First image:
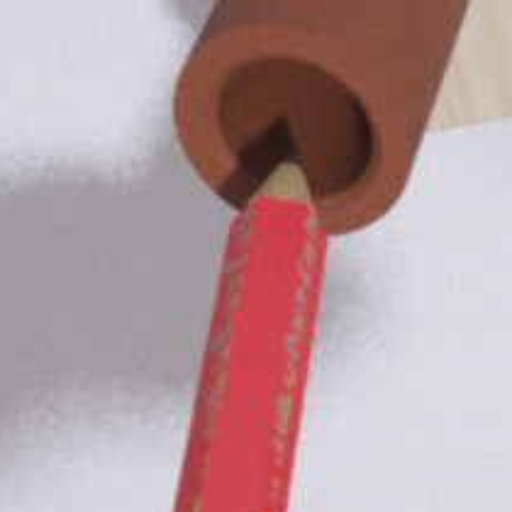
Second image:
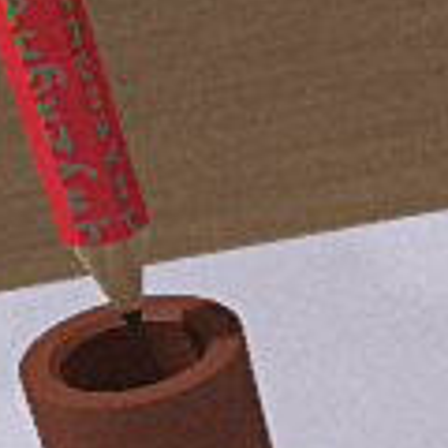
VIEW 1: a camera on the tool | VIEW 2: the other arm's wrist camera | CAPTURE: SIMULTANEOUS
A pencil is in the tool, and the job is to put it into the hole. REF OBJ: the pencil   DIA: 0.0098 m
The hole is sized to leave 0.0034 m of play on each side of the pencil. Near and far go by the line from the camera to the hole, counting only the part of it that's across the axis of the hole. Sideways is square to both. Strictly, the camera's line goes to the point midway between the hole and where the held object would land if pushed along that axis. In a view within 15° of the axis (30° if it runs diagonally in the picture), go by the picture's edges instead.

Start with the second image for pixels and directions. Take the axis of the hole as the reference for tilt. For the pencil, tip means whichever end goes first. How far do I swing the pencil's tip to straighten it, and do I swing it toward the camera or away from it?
8°, away from the camera

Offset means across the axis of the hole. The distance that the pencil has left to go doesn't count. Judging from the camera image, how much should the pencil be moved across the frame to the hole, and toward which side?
1 mm toward the left

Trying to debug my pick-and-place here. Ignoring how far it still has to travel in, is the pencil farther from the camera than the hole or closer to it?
Farther

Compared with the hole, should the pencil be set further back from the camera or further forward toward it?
Further forward

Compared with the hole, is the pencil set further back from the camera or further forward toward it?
Further back

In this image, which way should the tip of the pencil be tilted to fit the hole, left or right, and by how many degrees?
Left, 2 degrees

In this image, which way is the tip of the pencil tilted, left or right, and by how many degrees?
Right, 2 degrees

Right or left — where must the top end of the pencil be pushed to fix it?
It must be pushed to the right.
